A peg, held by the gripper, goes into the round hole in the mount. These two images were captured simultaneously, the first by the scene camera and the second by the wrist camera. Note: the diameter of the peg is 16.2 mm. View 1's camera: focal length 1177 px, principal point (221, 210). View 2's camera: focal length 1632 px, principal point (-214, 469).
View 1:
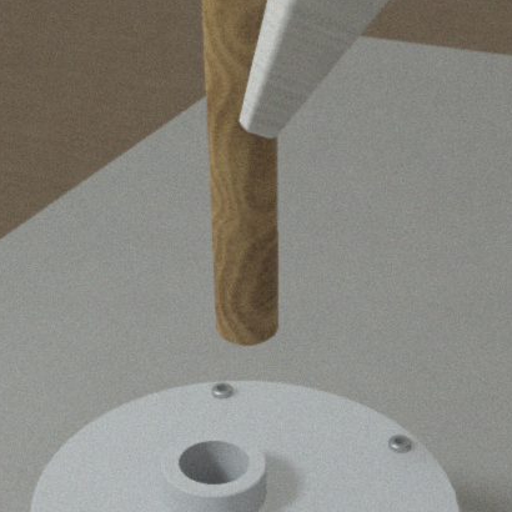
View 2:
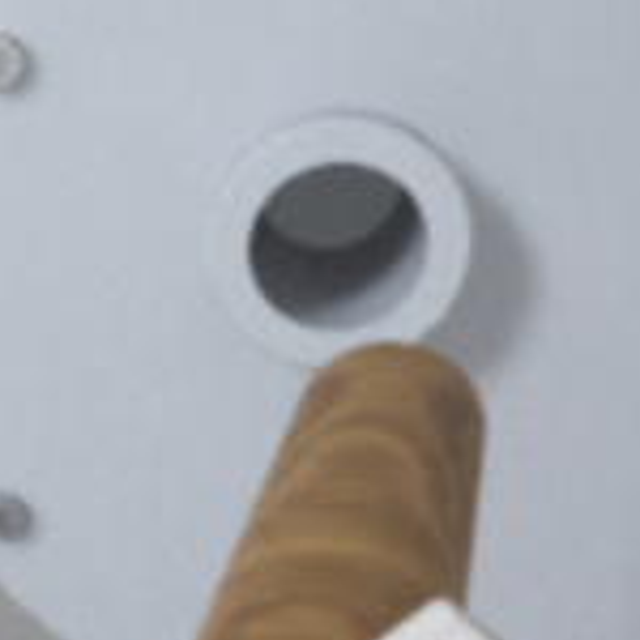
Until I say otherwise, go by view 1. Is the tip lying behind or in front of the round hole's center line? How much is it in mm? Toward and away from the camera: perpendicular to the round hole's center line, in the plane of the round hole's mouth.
0.2 mm behind

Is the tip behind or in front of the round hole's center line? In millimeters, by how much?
0.2 mm behind

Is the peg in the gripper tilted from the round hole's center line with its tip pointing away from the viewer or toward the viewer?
Away
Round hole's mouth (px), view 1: (214, 462)
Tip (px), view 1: (247, 331)
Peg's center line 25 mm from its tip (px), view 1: (245, 251)
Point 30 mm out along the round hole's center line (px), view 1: (214, 368)
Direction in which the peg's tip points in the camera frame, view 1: [0.03, 0.84, 0.54]
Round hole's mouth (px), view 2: (336, 248)
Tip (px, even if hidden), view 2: (390, 421)
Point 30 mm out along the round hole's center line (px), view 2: (344, 310)
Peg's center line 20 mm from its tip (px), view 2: (368, 500)
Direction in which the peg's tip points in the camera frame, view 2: [0.40, -0.34, 0.85]
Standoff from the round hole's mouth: 41.3 mm
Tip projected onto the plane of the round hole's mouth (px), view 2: (370, 313)
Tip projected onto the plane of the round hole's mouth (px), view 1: (245, 461)
